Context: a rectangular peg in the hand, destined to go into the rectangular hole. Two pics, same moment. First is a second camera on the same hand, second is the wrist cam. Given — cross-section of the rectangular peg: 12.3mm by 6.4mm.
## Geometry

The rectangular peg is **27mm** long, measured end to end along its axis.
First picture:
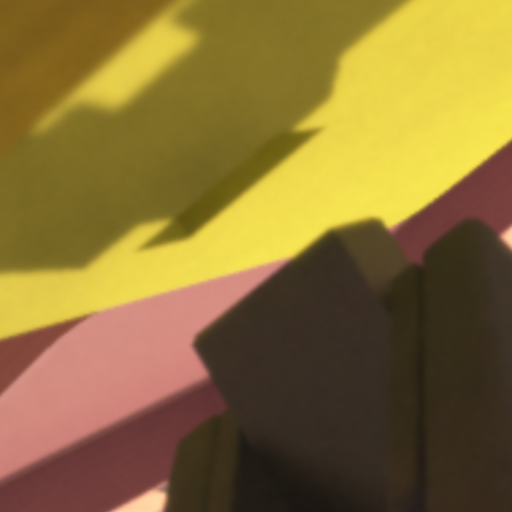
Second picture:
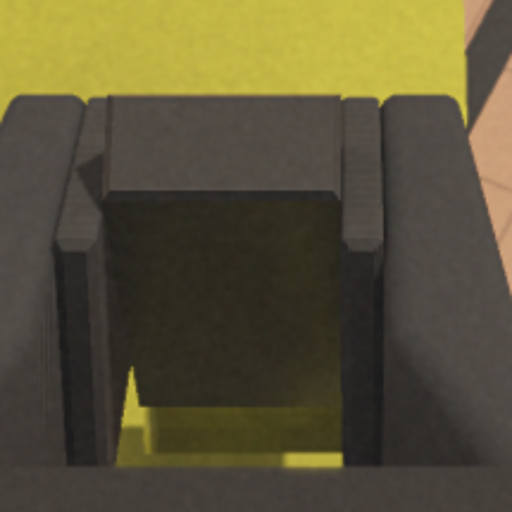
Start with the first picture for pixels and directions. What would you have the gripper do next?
It's lined up and straight, so push it straight in.
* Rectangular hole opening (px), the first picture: (231, 188)
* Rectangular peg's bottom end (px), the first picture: (283, 275)
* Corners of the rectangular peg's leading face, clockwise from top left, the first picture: (195, 334), (329, 227), (370, 216), (240, 319)
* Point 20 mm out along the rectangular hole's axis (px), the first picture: (406, 472)
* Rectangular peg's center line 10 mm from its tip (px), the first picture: (372, 417)
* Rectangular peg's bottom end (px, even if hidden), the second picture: (241, 362)
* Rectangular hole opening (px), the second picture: (244, 404)
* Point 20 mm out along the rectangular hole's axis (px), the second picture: (231, 260)
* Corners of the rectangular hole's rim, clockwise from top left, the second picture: (146, 356), (344, 356), (344, 454), (142, 454)
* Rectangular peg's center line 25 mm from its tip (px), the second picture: (223, 160)
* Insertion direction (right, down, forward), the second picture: [0.00, 0.44, 0.90]
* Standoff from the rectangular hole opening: 6 mm
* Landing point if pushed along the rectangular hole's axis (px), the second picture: (245, 404)
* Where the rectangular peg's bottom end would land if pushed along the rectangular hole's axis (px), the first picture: (230, 189)
